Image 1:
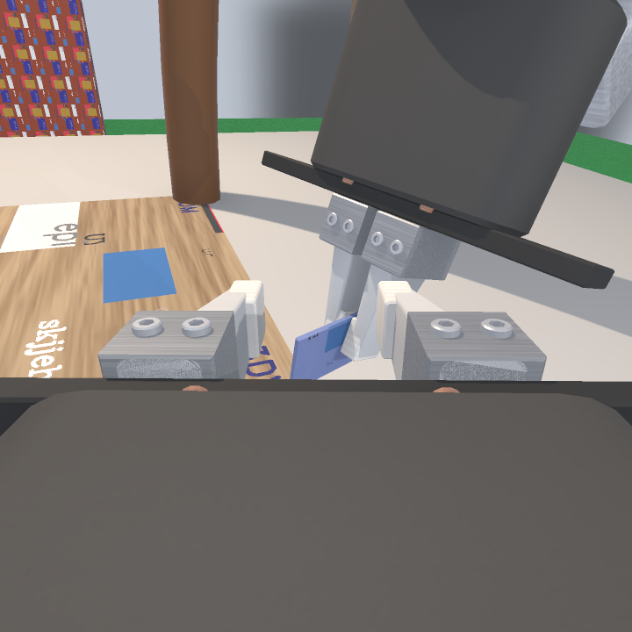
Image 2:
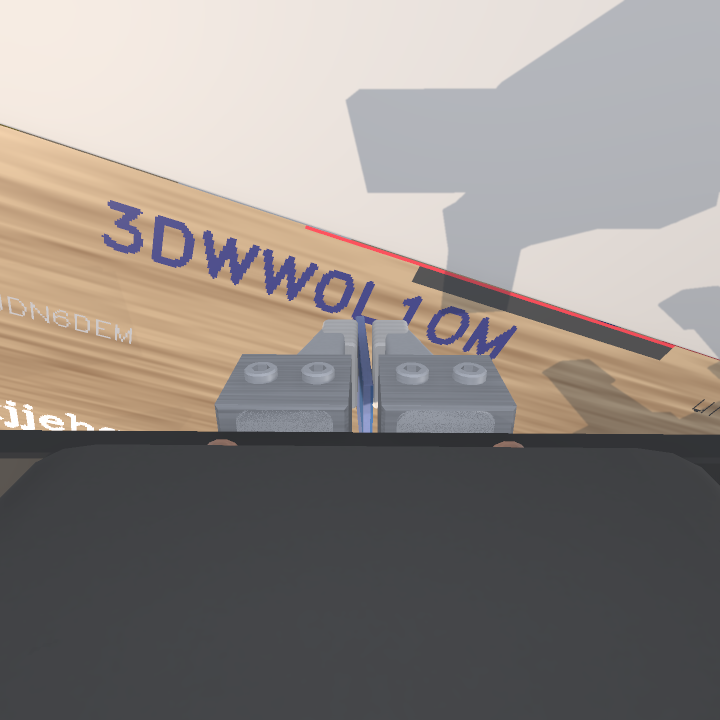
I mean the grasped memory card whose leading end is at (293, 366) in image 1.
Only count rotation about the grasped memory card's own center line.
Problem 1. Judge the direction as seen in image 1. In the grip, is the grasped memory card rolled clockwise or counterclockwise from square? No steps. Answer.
clockwise
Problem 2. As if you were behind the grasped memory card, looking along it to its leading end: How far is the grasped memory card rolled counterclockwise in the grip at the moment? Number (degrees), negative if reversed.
5
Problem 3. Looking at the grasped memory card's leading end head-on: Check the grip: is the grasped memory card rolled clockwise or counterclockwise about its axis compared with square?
clockwise
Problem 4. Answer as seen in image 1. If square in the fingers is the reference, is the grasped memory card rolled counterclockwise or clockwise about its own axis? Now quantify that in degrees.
clockwise, 5°
